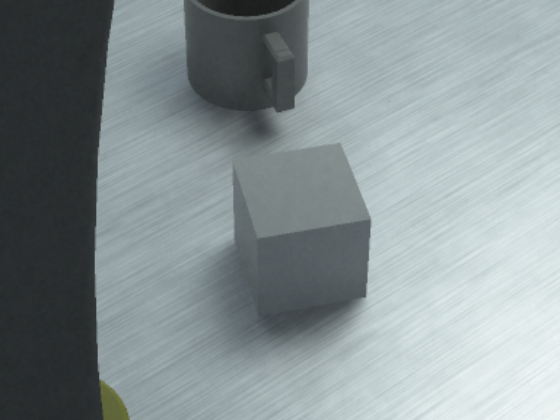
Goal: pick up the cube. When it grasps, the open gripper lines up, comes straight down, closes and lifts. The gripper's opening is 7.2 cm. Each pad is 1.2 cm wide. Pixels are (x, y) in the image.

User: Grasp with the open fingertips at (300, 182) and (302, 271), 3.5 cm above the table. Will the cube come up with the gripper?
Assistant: Yes
